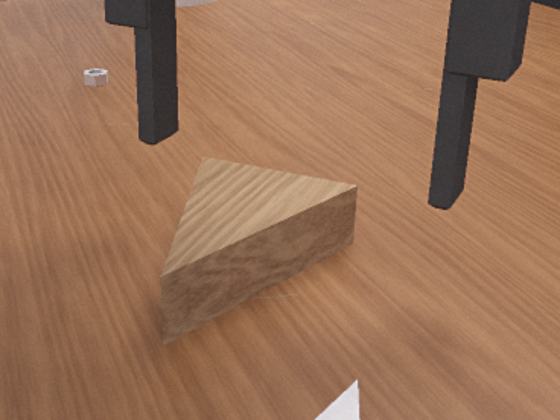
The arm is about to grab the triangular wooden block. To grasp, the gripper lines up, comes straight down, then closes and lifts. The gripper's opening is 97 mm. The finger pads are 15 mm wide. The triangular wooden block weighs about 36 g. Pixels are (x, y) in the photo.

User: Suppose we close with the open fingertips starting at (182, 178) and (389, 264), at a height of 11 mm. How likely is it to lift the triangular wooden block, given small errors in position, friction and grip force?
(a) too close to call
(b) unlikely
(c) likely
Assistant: c
